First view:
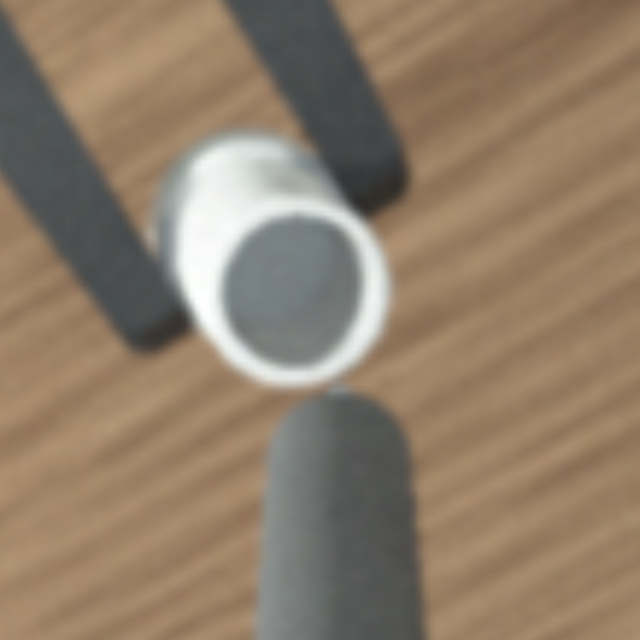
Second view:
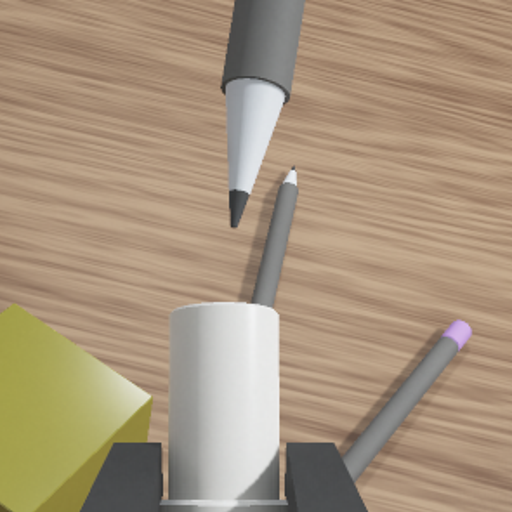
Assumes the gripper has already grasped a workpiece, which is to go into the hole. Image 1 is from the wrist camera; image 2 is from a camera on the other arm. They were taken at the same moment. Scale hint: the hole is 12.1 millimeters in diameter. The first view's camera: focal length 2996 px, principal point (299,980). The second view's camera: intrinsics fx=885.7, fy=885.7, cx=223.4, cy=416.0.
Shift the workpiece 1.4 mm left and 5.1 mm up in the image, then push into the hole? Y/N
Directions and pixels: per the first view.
No. Swing the workpiece's back end 8° right and 4° up in the image, pivoting on its leading end. Then make that move, and push it straight in.
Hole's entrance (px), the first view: (298,292)
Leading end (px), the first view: (339,388)
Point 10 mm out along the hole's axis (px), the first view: (315,313)
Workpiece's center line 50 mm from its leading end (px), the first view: (340,604)
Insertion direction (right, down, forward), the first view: [-0.13, -0.37, 0.92]
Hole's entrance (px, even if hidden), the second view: (223,313)
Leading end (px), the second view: (233,227)
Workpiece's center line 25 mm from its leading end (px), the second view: (261,56)
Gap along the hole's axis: 13.2 mm
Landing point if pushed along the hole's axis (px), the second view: (233,320)
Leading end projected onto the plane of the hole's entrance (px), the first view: (315,357)

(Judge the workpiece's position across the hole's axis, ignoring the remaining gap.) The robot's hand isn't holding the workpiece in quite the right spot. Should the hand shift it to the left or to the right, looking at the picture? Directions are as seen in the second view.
It should shift it to the left.

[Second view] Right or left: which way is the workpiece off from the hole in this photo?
It's off to the right.

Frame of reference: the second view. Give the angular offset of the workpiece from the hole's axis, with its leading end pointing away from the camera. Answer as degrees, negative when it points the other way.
1

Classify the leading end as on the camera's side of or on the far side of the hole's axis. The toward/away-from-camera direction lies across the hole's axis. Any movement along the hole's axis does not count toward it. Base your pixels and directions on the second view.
Far side

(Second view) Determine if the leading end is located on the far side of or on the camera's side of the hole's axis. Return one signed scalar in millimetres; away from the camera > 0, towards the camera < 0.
5.1
